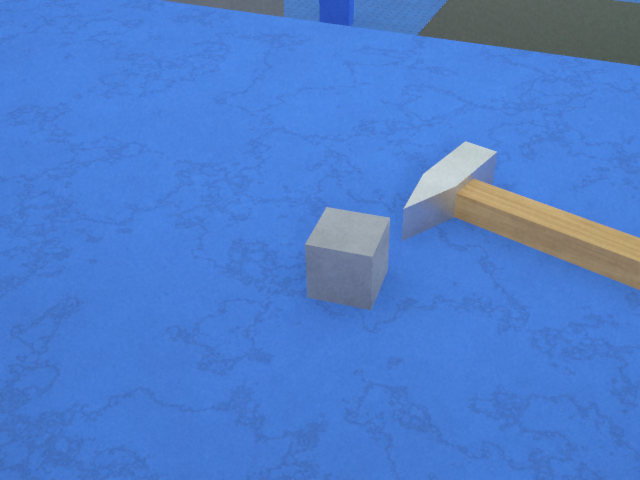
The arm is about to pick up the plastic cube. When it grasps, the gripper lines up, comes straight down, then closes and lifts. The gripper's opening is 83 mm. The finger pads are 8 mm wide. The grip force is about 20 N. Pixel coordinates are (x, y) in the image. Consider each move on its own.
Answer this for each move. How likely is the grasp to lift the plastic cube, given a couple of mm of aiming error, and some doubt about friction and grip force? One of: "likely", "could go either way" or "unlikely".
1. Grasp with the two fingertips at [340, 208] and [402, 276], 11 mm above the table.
unlikely
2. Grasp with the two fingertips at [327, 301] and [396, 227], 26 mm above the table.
likely
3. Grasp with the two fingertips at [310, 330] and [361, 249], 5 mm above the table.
likely
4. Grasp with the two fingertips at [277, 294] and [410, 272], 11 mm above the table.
could go either way
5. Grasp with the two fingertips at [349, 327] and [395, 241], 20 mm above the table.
unlikely
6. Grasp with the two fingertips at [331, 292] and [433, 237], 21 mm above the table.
unlikely
